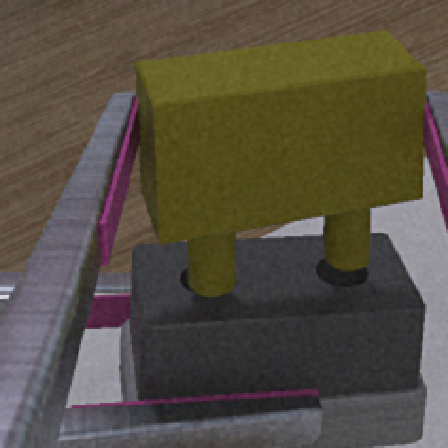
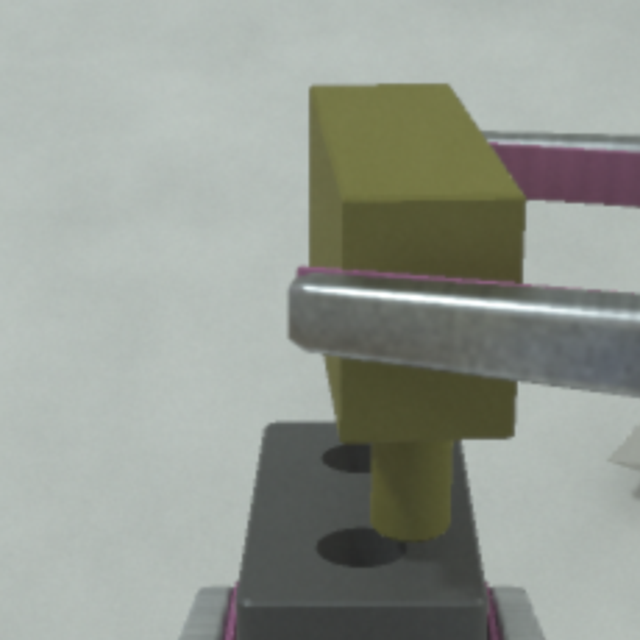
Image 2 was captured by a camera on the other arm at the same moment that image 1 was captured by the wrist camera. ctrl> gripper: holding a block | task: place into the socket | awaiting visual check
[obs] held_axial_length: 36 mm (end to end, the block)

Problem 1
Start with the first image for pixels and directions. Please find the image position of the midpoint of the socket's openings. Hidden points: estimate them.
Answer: (275, 274)
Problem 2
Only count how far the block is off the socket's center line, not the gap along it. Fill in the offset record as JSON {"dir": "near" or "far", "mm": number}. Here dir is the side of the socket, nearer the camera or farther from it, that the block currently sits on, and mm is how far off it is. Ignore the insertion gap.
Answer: {"dir": "near", "mm": 3.4}
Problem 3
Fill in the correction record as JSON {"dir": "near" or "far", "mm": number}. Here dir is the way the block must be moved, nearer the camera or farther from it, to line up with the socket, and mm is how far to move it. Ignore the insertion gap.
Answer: {"dir": "far", "mm": 3.4}
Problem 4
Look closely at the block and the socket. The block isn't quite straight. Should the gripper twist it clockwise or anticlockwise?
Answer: clockwise
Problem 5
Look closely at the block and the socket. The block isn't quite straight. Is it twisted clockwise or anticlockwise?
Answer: anticlockwise
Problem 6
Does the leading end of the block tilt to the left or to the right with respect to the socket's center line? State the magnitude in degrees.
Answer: Right, 4°
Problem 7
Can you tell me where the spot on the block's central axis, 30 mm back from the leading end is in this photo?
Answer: (279, 99)
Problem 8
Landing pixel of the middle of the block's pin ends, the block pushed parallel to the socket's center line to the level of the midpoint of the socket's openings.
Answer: (280, 287)
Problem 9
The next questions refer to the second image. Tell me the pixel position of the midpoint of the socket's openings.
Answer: (361, 499)
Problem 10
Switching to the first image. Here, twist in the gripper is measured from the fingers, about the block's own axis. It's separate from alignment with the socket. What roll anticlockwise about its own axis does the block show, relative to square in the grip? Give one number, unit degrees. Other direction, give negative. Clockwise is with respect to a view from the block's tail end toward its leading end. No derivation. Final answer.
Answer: 17
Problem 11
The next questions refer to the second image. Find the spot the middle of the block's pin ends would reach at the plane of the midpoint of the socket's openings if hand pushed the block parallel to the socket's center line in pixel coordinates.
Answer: (396, 499)
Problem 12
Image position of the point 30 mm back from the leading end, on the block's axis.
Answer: (402, 191)
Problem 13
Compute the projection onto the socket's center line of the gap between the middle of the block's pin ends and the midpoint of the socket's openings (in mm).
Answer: 2.9 mm
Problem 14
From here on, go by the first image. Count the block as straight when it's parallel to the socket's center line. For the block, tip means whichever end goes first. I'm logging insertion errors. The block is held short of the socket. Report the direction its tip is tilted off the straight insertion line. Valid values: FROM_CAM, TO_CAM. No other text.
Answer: FROM_CAM
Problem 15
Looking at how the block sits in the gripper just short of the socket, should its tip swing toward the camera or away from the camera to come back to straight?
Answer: Its tip should swing 2° toward the camera.
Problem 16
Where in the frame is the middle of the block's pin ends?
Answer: (281, 271)
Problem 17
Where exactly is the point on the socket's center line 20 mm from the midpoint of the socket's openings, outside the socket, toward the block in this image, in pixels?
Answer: (282, 162)
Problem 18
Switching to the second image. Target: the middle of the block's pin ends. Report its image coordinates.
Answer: (396, 472)
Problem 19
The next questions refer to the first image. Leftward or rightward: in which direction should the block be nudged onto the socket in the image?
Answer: Leftward
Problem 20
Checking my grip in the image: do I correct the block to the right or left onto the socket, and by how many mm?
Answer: Left, 0.9 mm
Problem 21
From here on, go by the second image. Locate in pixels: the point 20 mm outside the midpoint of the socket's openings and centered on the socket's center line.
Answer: (361, 312)
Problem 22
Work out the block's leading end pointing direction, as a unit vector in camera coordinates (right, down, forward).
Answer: [-0.01, 0.95, 0.32]
